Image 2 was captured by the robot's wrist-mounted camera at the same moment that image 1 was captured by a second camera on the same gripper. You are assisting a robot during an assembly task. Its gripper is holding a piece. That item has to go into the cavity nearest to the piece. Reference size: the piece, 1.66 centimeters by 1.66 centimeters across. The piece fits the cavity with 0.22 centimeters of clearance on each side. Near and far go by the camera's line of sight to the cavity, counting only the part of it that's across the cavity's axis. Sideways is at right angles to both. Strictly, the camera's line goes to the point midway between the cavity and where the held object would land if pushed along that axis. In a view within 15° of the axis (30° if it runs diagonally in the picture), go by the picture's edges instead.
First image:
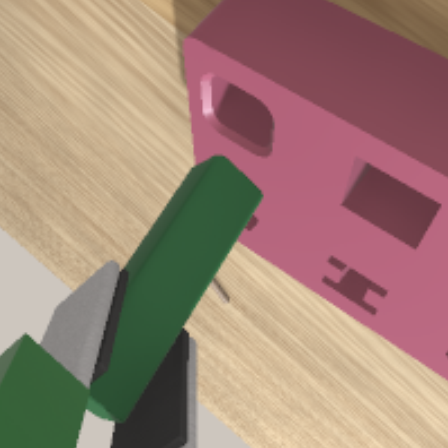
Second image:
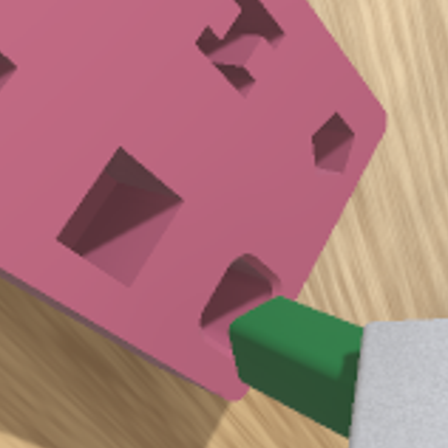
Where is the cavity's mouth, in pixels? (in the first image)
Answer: [236, 117]
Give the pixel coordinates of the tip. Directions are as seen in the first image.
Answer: [226, 182]
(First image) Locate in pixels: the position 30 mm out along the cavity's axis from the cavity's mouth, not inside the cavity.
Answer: [169, 192]
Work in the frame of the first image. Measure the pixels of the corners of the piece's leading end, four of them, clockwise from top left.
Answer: [189, 169], [221, 152], [266, 195], [231, 208]
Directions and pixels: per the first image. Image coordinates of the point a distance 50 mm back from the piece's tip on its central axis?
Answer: [122, 342]
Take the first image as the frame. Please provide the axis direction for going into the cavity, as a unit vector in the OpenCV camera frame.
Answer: [0.64, -0.74, 0.22]
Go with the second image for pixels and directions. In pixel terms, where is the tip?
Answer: [262, 338]
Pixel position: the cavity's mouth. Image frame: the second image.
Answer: [243, 307]
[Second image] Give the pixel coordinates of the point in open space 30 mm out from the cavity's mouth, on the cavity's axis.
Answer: [330, 340]
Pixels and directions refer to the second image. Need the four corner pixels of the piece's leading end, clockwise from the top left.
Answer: [226, 324], [282, 293], [294, 351], [241, 385]
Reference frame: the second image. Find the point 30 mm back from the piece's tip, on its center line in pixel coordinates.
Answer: [349, 378]
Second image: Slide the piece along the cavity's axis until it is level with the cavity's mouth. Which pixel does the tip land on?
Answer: [197, 313]
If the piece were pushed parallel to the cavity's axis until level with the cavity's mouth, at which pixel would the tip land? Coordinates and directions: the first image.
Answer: [278, 122]
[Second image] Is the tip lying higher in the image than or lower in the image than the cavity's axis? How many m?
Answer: Lower, 0.005 m
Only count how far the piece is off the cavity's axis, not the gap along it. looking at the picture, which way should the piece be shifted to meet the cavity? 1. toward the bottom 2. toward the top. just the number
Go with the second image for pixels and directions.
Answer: 2
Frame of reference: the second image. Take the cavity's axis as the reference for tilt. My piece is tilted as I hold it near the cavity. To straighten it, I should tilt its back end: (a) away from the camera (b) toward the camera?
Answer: a
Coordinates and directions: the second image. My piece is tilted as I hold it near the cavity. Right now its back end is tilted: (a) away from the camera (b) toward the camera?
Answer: b
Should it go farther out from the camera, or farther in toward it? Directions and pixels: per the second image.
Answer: Farther out from the camera, 15 mm.
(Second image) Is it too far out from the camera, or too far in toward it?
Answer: Too far in toward the camera, 15 mm.
